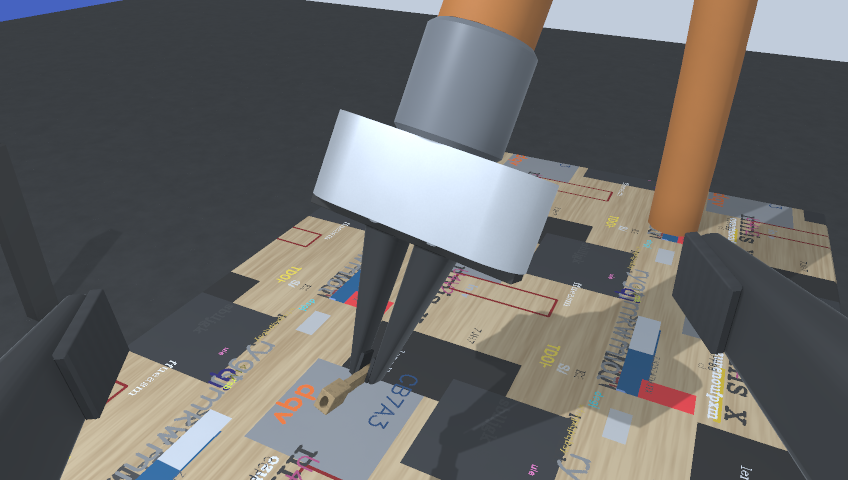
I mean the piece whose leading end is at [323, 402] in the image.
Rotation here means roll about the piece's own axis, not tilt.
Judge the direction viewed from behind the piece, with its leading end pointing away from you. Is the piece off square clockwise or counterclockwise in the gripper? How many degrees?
counterclockwise, 12 degrees
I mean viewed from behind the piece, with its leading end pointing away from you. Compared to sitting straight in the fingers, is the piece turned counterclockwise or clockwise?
counterclockwise
